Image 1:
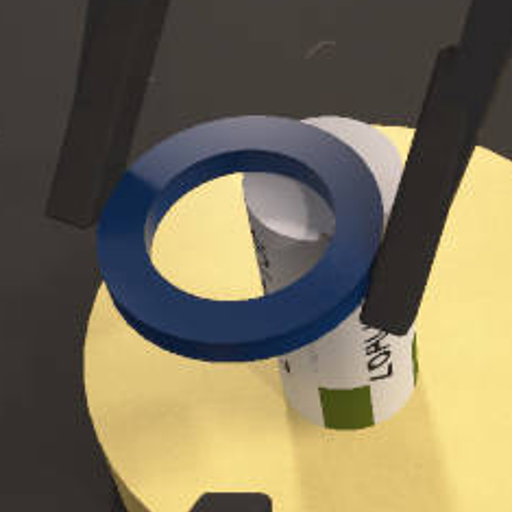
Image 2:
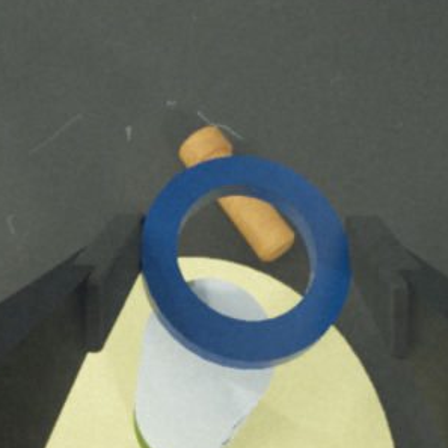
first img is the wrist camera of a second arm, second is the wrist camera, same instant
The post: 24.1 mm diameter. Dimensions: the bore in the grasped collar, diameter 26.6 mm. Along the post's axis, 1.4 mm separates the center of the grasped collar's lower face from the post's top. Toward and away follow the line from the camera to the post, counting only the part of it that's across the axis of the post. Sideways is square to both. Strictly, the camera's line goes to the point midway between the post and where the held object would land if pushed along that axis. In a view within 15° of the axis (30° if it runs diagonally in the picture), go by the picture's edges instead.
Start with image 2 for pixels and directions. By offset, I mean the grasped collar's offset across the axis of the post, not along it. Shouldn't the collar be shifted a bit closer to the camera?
Yes
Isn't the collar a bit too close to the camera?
No
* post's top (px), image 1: (322, 176)
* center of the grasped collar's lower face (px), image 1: (245, 243)
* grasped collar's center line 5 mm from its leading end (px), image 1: (240, 221)
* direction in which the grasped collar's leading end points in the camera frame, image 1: [0.05, 0.68, 0.73]
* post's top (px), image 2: (209, 344)
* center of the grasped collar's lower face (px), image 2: (243, 258)
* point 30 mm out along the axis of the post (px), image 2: (234, 278)
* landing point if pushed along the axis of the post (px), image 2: (242, 261)
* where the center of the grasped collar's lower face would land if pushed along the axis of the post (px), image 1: (246, 249)
